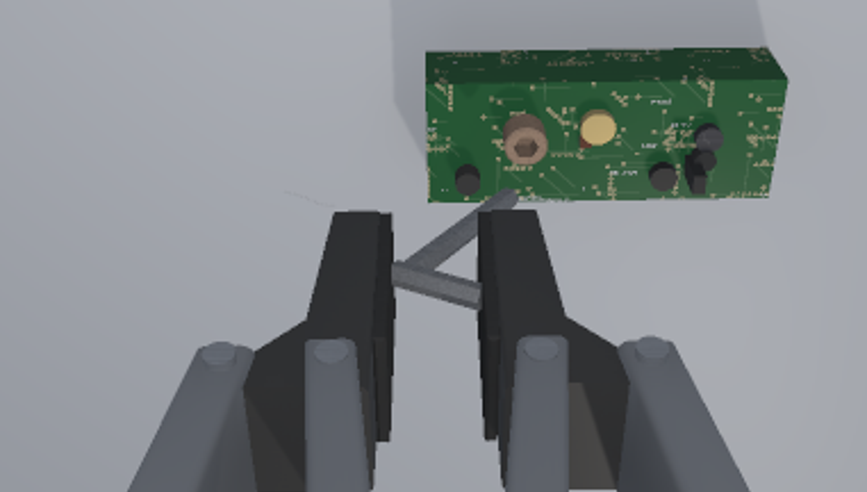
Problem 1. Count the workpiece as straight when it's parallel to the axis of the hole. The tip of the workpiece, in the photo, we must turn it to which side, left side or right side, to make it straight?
left

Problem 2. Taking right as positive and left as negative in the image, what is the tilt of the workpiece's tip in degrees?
27°

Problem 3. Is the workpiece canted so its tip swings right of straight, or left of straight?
Right

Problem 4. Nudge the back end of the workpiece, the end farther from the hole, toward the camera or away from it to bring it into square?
Away from it

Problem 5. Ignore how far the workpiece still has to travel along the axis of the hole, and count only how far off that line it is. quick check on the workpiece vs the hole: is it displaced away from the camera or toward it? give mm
away from the camera, 5 mm

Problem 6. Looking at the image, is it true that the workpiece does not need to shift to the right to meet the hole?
No
